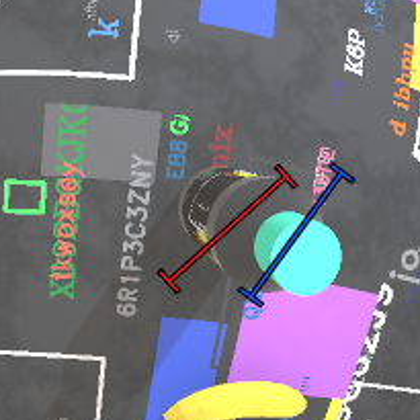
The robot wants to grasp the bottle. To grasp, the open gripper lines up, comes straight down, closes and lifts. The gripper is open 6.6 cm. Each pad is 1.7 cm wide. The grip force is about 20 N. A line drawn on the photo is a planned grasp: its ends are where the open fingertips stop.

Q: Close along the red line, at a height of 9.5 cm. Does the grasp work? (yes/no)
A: no
